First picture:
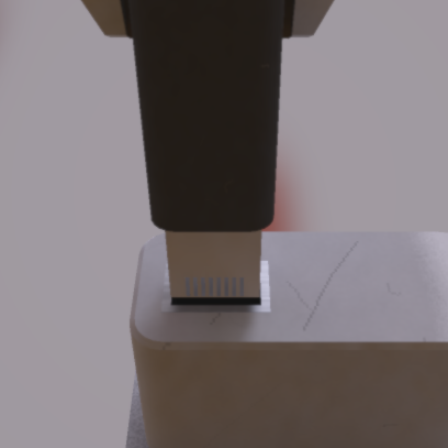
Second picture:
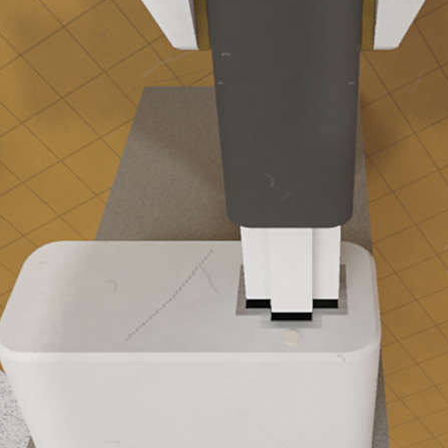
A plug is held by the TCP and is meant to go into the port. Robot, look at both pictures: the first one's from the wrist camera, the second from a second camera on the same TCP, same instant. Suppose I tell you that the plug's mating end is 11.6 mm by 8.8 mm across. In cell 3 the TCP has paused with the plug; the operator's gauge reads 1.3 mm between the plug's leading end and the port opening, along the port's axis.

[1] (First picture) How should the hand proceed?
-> It's lined up and straight, so slide it straight in.
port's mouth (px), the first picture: (216, 285)
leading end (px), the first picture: (215, 279)
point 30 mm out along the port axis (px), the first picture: (211, 97)
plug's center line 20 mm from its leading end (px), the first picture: (212, 161)
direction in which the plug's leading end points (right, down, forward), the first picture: [0.00, 0.76, 0.64]
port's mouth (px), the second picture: (292, 289)
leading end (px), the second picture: (292, 281)
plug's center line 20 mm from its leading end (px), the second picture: (290, 156)
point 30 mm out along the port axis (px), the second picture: (287, 90)
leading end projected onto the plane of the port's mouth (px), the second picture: (293, 288)
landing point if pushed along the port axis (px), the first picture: (215, 286)
